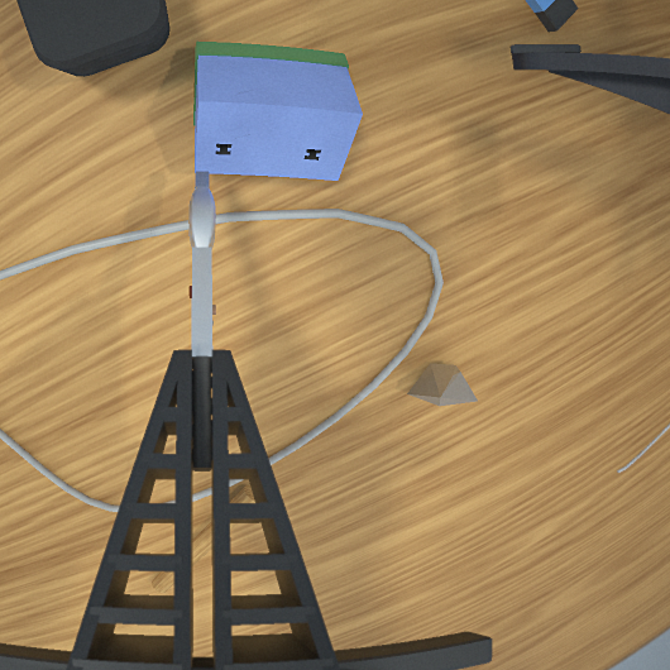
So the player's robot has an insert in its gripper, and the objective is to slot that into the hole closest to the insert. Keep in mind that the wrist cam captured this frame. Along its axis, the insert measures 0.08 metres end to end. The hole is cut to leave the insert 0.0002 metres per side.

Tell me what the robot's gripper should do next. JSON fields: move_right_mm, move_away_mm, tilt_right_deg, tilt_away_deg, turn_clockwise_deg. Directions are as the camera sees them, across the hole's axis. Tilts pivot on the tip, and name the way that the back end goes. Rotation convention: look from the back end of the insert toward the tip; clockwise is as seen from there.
{"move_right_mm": 6.2, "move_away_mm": -2.2, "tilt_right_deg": 1, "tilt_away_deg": -2, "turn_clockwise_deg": 2}

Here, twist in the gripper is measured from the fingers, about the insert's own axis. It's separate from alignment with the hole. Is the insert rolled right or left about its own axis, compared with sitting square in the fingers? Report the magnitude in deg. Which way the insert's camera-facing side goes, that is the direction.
Can't tell exactly from this view: probably between 14° left and 17° right. I'd look again from closer, or from another side.

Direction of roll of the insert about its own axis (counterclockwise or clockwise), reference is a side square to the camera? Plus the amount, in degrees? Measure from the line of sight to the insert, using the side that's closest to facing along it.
Hard to tell from this view: somewhere between 15° clockwise and 16° counterclockwise. A closer look or another angle would help.

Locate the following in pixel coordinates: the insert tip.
(202, 174)

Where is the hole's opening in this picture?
(223, 149)

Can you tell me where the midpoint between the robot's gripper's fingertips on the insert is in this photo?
(202, 356)

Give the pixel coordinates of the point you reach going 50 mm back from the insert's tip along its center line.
(202, 340)

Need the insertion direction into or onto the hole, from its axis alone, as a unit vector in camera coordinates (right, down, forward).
[-0.01, -0.92, 0.38]

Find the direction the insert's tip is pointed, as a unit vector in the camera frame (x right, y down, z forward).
[0.00, -0.94, 0.35]

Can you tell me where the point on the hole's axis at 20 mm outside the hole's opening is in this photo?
(226, 201)

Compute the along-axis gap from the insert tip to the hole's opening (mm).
7.9 mm

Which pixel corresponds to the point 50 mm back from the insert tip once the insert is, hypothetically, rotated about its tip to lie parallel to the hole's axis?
(204, 337)

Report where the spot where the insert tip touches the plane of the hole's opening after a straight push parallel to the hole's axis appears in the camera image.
(202, 155)
